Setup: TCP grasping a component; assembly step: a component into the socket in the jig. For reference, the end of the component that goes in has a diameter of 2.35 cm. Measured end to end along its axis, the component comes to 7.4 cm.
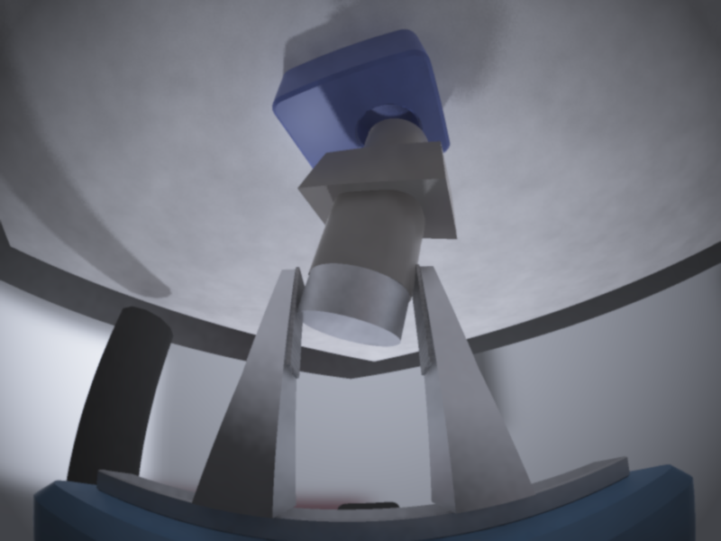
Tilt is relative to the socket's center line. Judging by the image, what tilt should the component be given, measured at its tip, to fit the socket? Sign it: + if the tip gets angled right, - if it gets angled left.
-16°
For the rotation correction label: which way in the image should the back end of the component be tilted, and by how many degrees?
Right, 16°
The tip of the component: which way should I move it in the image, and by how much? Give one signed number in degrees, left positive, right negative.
16°
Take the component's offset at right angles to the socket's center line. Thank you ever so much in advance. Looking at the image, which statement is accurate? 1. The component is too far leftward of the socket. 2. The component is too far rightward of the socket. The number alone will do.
2
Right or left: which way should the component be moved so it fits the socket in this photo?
left
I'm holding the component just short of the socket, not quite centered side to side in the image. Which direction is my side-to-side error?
Rightward.
